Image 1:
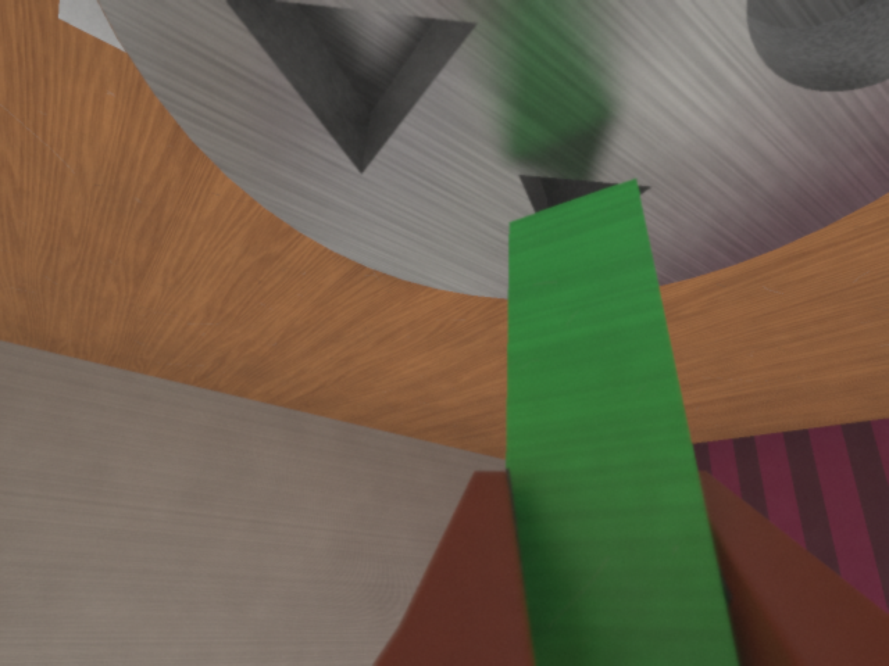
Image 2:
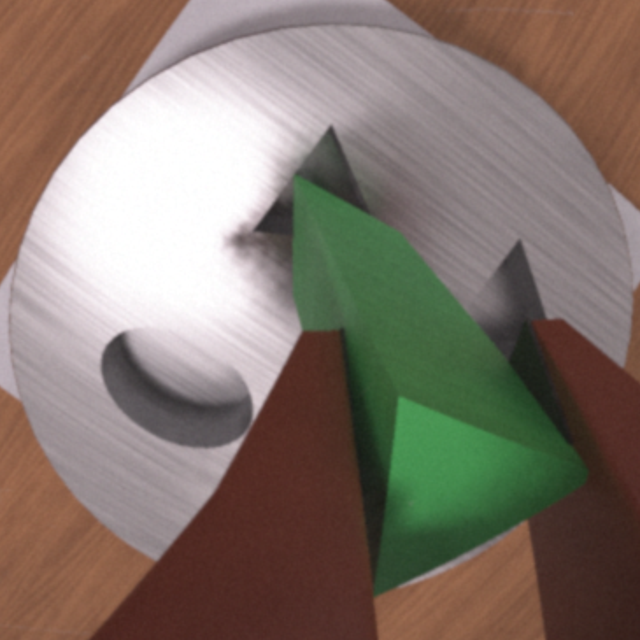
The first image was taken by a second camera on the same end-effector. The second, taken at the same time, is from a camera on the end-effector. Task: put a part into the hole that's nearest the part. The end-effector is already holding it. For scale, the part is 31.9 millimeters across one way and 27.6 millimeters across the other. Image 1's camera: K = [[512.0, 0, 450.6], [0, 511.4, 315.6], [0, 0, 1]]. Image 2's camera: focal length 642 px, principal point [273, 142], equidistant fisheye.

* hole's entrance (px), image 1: [573, 208]
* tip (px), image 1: [581, 226]
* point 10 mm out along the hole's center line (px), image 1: [578, 236]
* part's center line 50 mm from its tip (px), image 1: [599, 404]
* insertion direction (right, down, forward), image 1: [0.01, -0.85, 0.52]
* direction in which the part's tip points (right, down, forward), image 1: [0.07, -0.81, 0.58]
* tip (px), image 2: [329, 234]
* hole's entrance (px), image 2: [322, 200]
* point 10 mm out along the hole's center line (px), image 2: [326, 208]
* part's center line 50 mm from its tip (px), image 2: [373, 322]
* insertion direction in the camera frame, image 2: [-0.01, -0.10, 0.99]
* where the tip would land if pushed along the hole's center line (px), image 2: [325, 223]
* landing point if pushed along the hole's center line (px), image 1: [575, 191]

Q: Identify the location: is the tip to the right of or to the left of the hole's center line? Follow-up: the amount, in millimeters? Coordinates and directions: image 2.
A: right, 1 mm

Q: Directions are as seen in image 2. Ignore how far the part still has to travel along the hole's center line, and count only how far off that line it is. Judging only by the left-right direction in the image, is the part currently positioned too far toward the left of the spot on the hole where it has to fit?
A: No

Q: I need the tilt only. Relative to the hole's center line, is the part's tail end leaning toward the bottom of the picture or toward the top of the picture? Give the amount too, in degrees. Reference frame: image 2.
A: down, 4°

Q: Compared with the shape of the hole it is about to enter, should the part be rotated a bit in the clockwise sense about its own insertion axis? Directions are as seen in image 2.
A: Yes

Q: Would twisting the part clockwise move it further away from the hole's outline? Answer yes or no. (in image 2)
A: No

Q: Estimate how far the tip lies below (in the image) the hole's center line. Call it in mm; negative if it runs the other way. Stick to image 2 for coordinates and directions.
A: 6

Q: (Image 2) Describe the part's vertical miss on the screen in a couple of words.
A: Too far down

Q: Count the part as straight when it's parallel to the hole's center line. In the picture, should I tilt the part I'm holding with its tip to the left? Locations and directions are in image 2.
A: No

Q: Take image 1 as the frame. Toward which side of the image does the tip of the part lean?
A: Right

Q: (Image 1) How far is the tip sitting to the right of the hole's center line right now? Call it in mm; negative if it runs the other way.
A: 1

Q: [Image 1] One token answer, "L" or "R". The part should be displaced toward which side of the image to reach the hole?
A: L

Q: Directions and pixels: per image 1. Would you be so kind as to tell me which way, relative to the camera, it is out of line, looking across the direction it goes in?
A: Toward the camera

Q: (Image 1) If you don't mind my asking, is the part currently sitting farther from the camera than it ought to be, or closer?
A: closer
